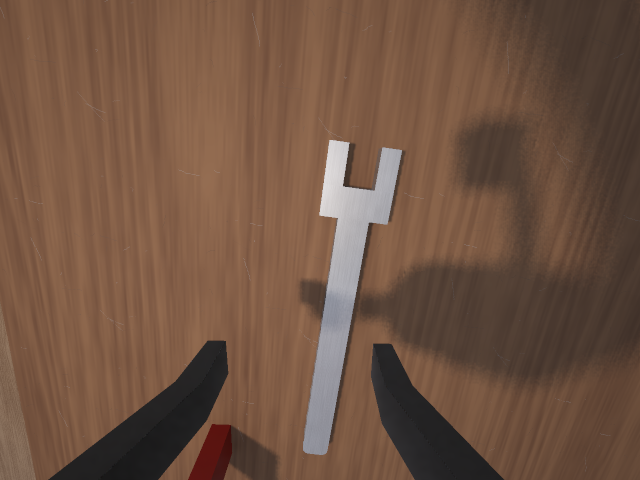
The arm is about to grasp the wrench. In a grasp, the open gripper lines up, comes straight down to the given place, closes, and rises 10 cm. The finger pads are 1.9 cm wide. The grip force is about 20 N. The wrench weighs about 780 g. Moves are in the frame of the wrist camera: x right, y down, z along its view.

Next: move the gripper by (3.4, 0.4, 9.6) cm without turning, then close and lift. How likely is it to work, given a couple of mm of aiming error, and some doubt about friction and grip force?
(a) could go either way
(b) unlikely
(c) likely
c

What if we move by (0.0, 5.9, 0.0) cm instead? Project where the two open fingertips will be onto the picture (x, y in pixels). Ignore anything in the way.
(227, 475) and (371, 478)

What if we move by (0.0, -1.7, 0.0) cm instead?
(227, 324) and (371, 327)

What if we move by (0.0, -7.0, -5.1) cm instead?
(173, 203) and (402, 206)

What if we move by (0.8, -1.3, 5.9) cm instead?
(265, 303) and (367, 305)

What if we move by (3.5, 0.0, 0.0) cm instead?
(298, 357) and (443, 360)

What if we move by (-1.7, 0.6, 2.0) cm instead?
(209, 353) and (336, 356)
